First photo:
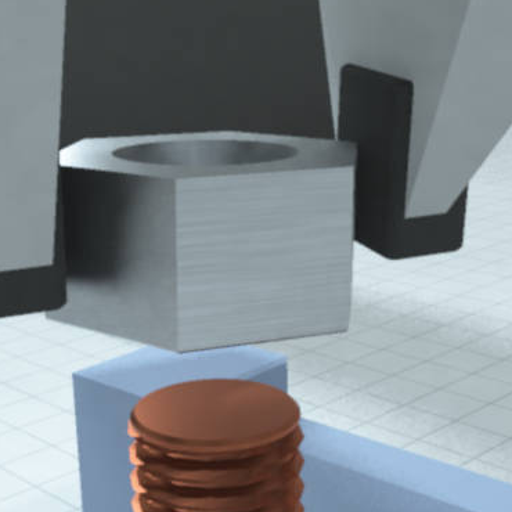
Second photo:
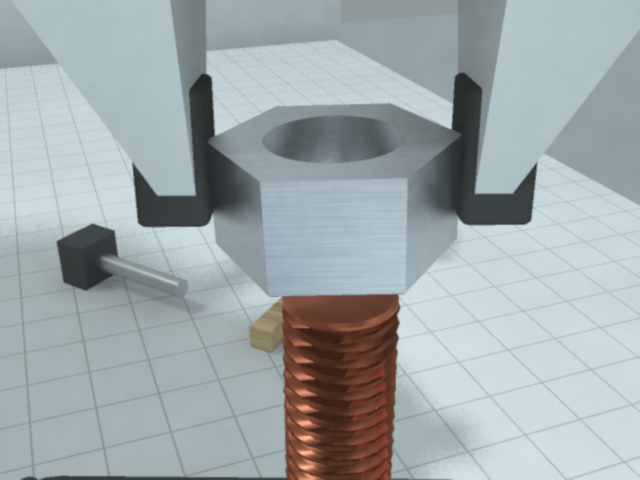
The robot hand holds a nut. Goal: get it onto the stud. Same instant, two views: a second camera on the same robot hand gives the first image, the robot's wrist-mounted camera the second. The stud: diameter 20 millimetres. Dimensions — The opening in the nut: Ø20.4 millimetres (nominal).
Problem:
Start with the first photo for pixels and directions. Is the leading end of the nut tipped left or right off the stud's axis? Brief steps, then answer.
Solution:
Leading end at (206, 302)
10 mm back along its center line: (206, 215)
If it were straight, that would be at (203, 215)
The difference has a component of 2.5 px right
At about 9.09 px/mm, that's 2.5 / 9.09 = 0.3 mm
Its tail end leans asin(0.3 / 10) = 2° that way, so its leading end points left
=> left
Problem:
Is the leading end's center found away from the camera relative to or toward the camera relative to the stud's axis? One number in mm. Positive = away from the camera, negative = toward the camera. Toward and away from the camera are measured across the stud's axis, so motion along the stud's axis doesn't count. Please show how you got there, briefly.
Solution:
The first photo: leading end at (206, 302), stud at (214, 407)
The second photo: leading end at (336, 242), stud at (340, 293)
Let g be the gap along the axis, d the offset away from the first photo's camera, and s the offset to the right in the first photo
s ≈ -0.5 mm
In the first photo it looks 11.7 mm out along the axis: 0.93 g + 0.38 d = 11.7
In the second photo it looks 7.7 mm out along the axis: 0.86 g - 0.48 d + 0.18 s = 7.7
Solving: g = 11.1 mm, d = 3.6 mm
=> 3.6
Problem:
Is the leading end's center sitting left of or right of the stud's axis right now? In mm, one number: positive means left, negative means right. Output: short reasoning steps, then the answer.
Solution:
Leading end at (206, 302), stud at (214, 407)
Gap along the axis ≈ 11.1 mm
Pushed straight on, it lands at (210, 395)
Its miss has a component of 4.3 px left
Scale that way ≈ 8.78 px/mm
Offset = 4.3 / 8.78 = 0.5 mm
=> 0.5
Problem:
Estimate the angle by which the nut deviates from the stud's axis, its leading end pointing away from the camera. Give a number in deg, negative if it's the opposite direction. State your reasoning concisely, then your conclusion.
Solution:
Leading end at (206, 302)
10 mm back along its center line: (206, 215)
If it were straight, that would be at (203, 215)
The difference has a component of 0.2 px away from the camera
At about 1.87 px/mm, that's 0.2 / 1.87 = 0.1 mm
Its tail end leans asin(0.1 / 10) = 1° that way, so its leading end points toward the camera
=> -1
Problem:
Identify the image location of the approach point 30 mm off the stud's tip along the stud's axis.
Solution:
(205, 139)
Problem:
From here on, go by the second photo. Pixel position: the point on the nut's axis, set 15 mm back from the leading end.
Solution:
(333, 150)
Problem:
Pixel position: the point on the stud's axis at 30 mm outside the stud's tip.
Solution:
(342, 117)
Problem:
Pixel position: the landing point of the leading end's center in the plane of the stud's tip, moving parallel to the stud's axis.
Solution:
(335, 304)
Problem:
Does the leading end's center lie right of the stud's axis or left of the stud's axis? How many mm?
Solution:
left, 0.8 mm
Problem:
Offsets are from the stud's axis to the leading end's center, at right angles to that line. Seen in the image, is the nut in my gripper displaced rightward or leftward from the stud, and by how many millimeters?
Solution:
Leftward, 0.8 mm
